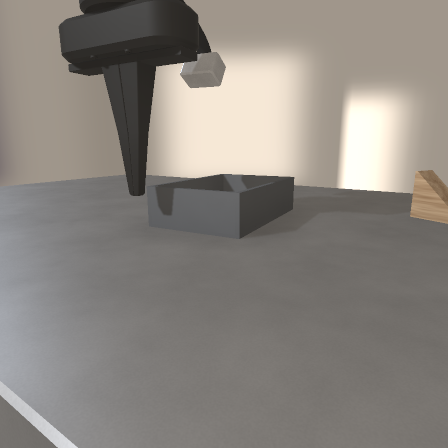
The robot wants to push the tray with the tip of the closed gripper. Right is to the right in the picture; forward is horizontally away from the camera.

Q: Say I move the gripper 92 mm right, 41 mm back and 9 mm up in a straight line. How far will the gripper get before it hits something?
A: All the way
